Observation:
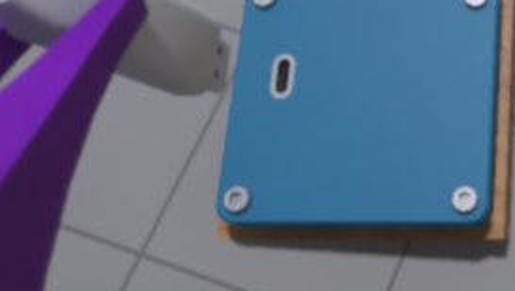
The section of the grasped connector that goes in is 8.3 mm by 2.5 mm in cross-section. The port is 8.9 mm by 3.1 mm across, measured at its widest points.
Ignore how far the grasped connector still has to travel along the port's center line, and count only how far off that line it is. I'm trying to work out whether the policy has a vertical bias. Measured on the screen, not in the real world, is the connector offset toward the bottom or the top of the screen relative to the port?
Bottom

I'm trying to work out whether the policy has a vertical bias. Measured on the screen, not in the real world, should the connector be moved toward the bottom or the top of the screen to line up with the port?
Top

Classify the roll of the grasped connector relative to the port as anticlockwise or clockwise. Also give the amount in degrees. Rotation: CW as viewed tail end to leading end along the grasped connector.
0°
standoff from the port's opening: 82.4 mm
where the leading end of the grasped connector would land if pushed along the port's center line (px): (361, 157)

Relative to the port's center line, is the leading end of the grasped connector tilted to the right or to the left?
right

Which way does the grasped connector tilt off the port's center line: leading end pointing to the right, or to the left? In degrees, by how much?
right, 7°

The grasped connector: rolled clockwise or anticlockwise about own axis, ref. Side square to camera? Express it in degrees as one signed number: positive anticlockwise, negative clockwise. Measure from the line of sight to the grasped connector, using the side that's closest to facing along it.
+24
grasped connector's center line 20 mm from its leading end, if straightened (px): (160, 28)
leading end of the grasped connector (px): (221, 67)

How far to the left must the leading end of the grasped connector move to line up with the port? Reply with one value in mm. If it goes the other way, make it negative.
+21.4

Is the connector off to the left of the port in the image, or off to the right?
It's off to the right.
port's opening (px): (282, 76)
